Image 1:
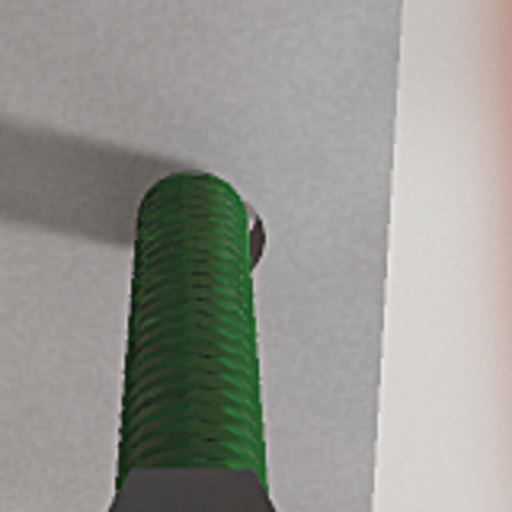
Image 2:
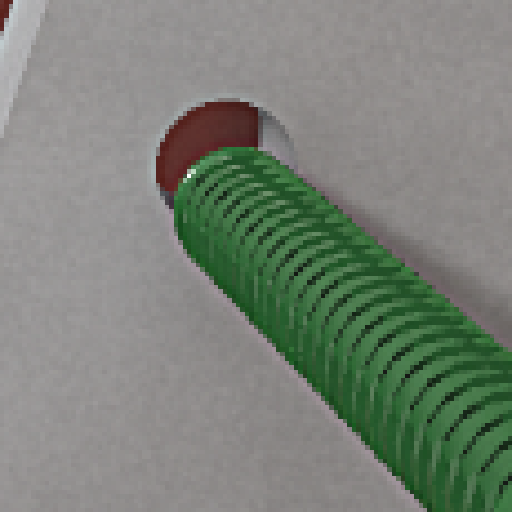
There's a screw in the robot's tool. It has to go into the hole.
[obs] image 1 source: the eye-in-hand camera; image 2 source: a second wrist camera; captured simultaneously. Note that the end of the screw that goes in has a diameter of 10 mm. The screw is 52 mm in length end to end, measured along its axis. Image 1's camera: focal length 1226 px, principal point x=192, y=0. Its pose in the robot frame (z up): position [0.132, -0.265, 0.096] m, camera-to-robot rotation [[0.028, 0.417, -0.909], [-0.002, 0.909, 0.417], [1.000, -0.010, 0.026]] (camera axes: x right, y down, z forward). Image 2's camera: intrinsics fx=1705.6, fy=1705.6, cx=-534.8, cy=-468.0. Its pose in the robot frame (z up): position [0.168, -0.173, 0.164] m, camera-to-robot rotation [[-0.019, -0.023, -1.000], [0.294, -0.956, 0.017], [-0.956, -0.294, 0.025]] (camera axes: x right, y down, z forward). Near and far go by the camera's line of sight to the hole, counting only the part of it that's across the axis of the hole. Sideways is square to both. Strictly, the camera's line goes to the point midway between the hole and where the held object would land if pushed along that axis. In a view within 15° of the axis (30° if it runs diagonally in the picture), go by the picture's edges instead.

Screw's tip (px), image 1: x=191, y=216
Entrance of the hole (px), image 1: x=208, y=240
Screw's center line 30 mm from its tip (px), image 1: x=191, y=462
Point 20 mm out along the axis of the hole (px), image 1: x=219, y=378
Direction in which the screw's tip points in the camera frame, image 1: [0.00, -0.38, 0.93]
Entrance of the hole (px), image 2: x=226, y=168
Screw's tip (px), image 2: x=236, y=210
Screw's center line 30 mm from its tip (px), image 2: x=477, y=437
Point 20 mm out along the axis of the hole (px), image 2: x=355, y=309
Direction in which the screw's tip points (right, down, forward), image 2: [0.00, -0.03, 1.00]
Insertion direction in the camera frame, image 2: [0.05, -0.07, 1.00]
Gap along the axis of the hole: 0.04 cm
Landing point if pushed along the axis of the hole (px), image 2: x=234, y=207
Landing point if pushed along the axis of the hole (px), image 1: x=191, y=214
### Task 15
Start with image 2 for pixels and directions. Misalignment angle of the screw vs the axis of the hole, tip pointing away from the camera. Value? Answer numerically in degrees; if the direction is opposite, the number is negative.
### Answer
0.1
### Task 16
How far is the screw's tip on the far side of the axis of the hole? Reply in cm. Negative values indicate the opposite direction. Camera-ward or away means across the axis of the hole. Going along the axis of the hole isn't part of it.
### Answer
0.26
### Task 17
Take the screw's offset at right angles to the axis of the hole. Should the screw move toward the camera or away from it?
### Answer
toward
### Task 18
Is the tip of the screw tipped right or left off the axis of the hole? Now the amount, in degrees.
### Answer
Left, 3.3 degrees
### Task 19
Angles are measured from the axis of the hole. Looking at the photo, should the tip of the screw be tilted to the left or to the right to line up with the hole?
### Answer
To the right.
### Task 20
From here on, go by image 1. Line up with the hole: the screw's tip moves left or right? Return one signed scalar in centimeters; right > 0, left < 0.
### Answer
0.13
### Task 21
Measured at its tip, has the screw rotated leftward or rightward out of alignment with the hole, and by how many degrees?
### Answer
Rightward, 1.8°
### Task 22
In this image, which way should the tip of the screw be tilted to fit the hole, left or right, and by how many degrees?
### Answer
Left, 1.8 degrees
